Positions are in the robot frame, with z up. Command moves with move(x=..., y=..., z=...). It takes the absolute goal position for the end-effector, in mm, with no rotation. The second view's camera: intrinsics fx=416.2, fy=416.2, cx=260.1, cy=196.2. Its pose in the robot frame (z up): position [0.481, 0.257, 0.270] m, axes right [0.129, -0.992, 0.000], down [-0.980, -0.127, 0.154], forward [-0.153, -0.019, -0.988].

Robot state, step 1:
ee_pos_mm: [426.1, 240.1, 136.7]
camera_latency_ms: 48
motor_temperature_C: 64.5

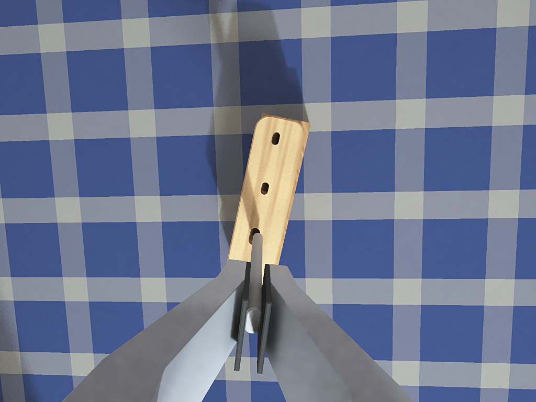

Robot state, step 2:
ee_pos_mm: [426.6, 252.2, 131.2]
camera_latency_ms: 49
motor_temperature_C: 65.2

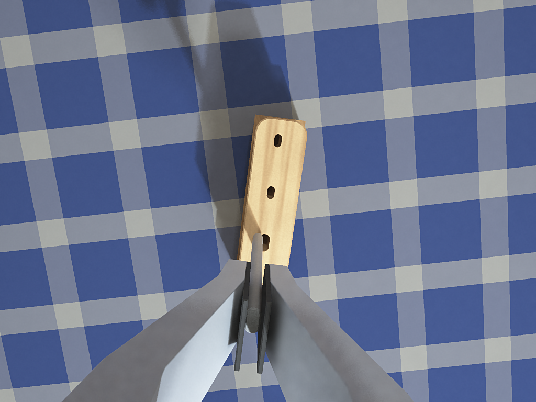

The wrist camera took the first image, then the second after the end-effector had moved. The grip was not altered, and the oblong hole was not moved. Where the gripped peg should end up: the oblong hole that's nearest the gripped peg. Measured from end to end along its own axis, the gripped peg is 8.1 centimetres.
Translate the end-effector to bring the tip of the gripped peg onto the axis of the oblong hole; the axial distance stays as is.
move(x=425.8, y=248.8, z=131.2)

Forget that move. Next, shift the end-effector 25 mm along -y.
move(x=426.6, y=227.2, z=131.2)

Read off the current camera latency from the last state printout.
49 ms

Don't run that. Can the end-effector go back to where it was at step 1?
move(x=426.1, y=240.1, z=136.7)
